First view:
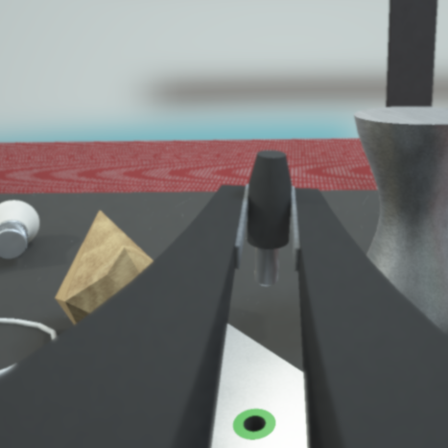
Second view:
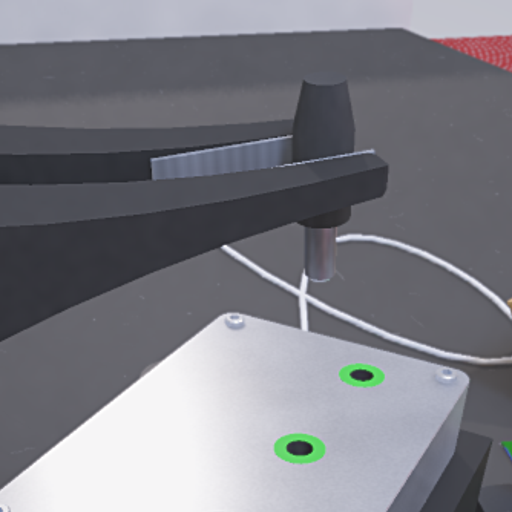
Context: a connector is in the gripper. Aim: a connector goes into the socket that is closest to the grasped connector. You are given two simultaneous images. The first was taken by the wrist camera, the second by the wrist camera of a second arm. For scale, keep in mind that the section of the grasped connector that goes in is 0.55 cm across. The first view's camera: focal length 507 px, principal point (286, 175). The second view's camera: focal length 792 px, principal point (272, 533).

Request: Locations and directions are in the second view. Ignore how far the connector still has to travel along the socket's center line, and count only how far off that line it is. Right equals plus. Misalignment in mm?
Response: 1.9 mm

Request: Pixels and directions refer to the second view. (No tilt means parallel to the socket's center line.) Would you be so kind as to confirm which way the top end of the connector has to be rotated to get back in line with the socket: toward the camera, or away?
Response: Away

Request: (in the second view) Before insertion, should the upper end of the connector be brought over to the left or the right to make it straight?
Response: right

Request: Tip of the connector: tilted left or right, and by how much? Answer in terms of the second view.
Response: Right by 1.9°

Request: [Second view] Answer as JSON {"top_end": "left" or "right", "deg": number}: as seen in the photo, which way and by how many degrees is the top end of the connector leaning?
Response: {"top_end": "left", "deg": 1.9}

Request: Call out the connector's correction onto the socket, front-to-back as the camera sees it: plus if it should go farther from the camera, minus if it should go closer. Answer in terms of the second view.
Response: +3.5 mm

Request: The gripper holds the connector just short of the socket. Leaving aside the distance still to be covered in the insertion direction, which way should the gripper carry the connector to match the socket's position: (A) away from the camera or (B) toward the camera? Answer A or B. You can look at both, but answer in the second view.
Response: A

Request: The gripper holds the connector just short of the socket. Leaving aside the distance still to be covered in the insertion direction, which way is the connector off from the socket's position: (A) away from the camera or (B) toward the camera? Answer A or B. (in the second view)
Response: B
